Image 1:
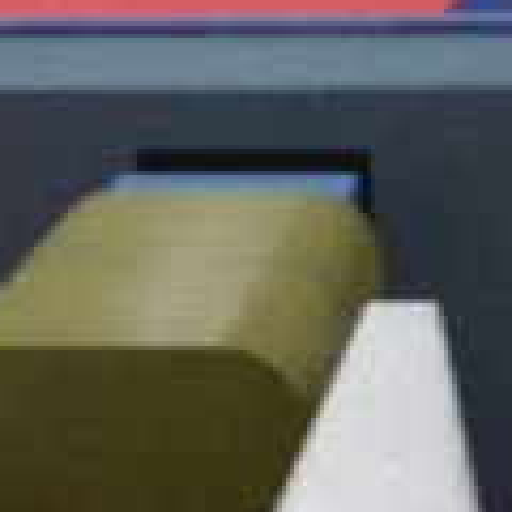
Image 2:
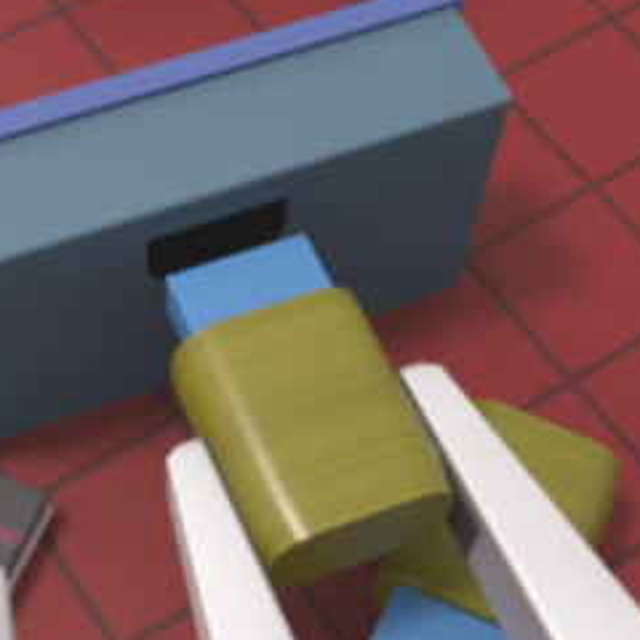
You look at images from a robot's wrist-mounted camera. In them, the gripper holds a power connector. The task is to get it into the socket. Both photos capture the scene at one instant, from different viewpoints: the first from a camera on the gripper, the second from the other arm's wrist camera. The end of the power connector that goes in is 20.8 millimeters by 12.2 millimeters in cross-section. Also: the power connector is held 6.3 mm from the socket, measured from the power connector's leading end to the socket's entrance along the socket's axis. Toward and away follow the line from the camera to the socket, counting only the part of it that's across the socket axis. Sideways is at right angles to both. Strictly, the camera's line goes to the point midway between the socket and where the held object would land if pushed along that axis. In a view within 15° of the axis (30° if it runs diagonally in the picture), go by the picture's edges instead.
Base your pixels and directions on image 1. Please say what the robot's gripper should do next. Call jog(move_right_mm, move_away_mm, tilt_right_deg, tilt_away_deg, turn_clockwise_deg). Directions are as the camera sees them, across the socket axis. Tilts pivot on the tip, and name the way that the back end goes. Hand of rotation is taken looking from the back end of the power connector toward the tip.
jog(0.0, 0.0, 0, 0, 0)
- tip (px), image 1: (243, 239)
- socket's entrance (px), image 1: (256, 216)
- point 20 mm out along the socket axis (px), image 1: (212, 293)
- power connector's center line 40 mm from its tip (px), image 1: (132, 428)
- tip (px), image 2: (233, 279)
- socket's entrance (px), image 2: (216, 245)
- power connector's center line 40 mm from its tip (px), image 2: (348, 515)
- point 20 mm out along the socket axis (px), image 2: (270, 355)
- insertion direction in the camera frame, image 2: [-0.37, -0.82, 0.44]
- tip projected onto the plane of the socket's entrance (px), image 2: (217, 245)
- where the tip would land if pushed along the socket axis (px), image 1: (256, 217)
